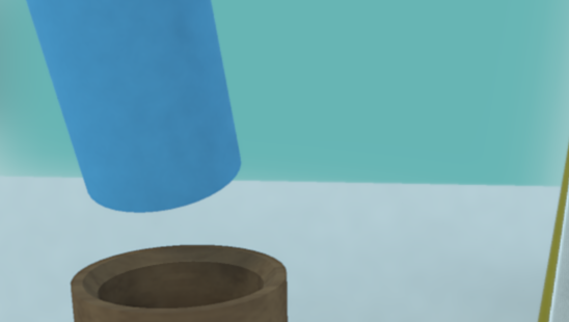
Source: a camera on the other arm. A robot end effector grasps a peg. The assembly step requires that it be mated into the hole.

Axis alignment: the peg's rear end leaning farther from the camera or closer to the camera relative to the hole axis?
Closer

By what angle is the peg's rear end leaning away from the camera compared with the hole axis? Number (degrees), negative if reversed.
-16

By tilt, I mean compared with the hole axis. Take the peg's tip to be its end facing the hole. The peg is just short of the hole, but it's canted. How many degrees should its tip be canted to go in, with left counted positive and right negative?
+9°

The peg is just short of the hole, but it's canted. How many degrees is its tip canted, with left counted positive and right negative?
-9°

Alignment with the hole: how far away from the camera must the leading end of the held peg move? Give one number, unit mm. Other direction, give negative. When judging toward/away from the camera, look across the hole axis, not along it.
-5.5

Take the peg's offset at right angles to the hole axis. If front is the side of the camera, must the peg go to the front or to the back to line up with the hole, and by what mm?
To the front, 5.5 mm.

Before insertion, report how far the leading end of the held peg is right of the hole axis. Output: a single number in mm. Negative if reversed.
-1.7
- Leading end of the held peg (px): [165, 171]
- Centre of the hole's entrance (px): [182, 274]
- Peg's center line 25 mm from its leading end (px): [126, 19]
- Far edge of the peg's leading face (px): [160, 138]
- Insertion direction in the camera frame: [-0.03, 0.96, 0.29]
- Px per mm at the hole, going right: 6.5
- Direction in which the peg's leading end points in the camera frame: [0.05, 0.82, 0.57]
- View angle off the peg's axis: 62 degrees
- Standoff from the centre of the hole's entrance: 15.7 mm
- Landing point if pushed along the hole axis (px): [170, 264]
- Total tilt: 19 degrees
